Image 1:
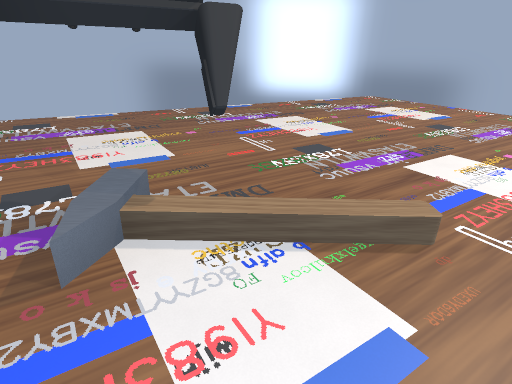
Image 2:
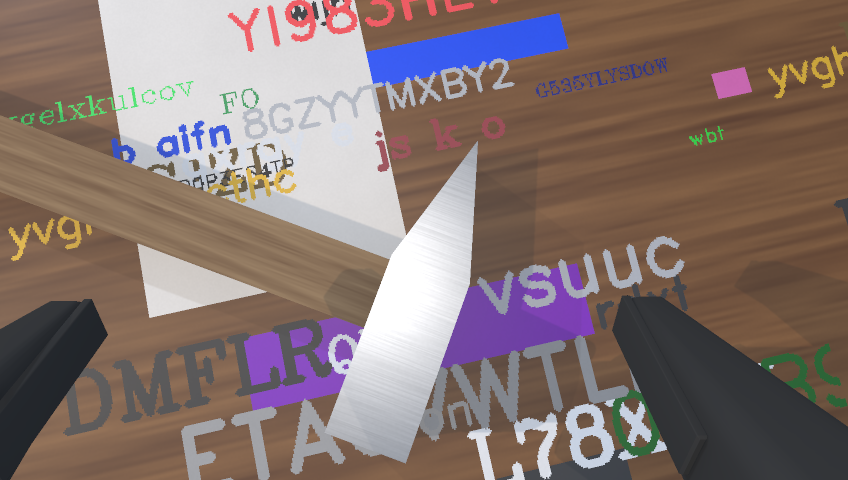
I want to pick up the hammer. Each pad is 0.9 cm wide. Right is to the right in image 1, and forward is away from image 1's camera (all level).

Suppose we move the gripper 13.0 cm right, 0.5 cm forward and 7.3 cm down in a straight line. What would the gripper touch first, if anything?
The hammer
